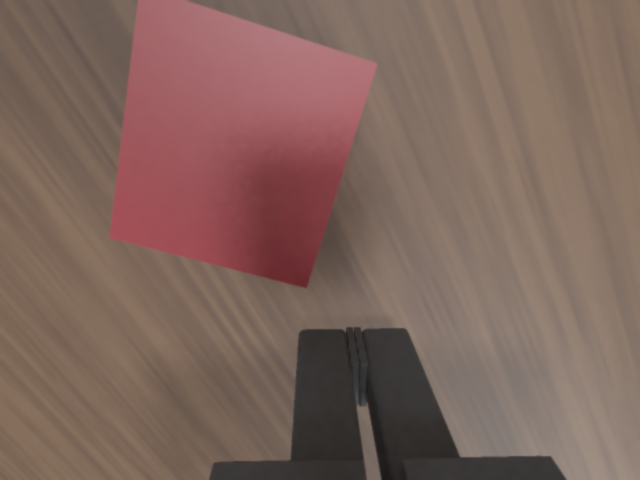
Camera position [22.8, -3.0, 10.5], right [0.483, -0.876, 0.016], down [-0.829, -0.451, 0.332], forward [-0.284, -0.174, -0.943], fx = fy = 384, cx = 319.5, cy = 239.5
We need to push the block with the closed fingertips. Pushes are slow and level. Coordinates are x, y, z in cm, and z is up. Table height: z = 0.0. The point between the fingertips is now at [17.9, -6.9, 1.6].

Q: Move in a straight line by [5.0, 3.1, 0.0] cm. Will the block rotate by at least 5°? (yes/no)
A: yes

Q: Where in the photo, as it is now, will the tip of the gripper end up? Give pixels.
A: [349, 120]

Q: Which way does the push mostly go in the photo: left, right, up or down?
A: up

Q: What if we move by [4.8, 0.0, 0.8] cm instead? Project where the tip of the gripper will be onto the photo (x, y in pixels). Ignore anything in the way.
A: [468, 201]

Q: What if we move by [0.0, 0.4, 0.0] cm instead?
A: [338, 339]
